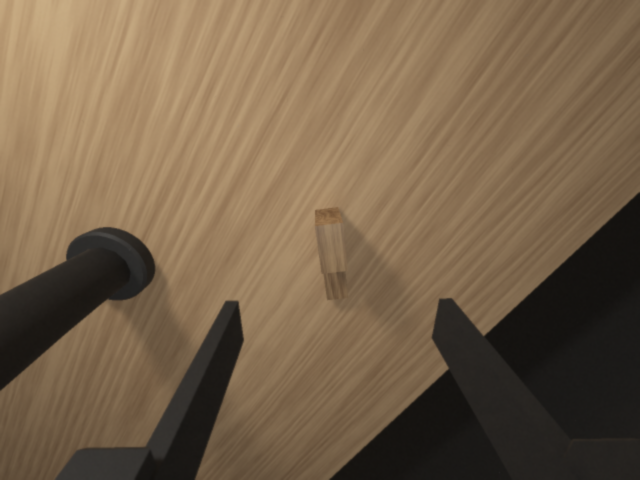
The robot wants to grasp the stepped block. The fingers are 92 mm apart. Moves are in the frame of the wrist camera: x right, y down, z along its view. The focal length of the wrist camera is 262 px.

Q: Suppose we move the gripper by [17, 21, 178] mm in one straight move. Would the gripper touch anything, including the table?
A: No.

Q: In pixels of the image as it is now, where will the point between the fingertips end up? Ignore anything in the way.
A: [342, 291]
